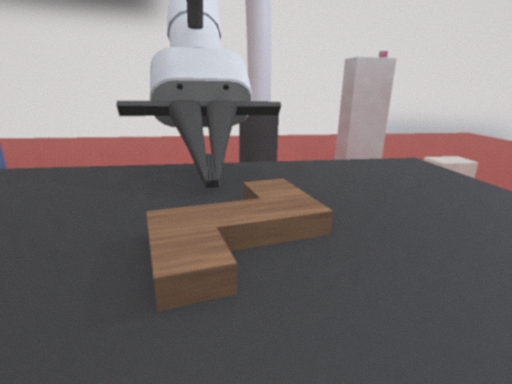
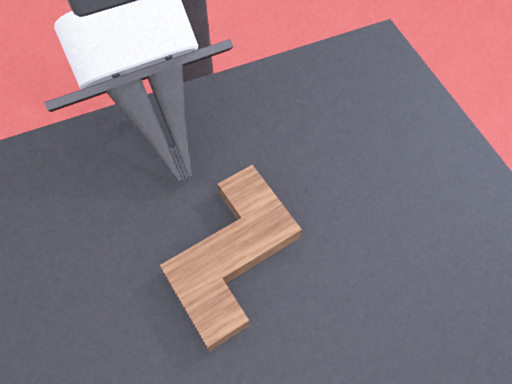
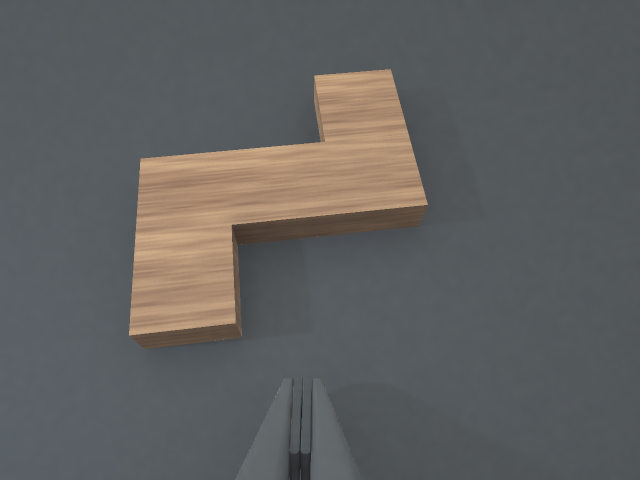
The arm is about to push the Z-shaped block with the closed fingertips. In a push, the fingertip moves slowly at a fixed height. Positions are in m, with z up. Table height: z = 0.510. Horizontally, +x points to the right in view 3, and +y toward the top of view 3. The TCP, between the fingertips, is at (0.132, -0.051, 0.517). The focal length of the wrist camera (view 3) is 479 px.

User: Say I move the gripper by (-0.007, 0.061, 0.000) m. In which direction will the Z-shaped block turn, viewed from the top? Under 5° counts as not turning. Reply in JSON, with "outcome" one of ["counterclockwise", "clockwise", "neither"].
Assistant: {"outcome": "neither"}

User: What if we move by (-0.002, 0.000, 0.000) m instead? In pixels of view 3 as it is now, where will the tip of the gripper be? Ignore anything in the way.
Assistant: (296, 389)
